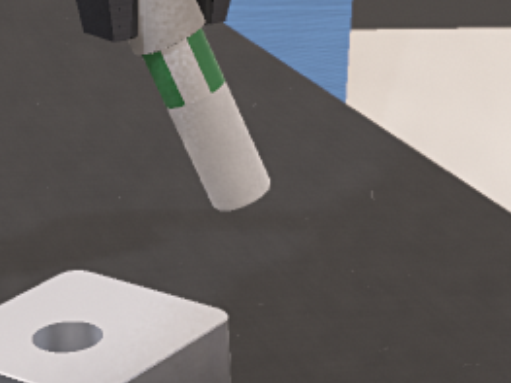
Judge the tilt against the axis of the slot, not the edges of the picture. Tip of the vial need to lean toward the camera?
No
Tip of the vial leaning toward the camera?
Yes
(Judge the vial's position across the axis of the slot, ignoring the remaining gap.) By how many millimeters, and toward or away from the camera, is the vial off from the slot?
6.0 mm toward the camera.
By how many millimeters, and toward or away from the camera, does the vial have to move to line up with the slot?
6.0 mm away from the camera.
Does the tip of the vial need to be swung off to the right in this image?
No.
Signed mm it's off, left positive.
-36.8 mm
